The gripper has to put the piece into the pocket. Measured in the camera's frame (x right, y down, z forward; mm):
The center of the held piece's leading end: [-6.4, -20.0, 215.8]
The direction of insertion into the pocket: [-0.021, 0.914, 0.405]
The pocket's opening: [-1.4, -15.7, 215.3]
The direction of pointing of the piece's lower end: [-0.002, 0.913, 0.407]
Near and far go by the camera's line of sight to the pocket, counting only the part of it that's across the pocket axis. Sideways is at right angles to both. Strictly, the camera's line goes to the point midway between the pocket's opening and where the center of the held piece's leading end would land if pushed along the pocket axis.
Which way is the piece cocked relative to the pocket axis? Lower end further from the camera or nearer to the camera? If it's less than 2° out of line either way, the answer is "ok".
ok

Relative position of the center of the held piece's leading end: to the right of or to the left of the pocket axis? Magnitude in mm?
Left, 5.0 mm

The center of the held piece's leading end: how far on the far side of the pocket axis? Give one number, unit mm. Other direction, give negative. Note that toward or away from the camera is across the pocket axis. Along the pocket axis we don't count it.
2.2

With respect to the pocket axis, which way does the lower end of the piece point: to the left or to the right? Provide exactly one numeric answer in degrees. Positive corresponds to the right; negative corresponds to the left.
1
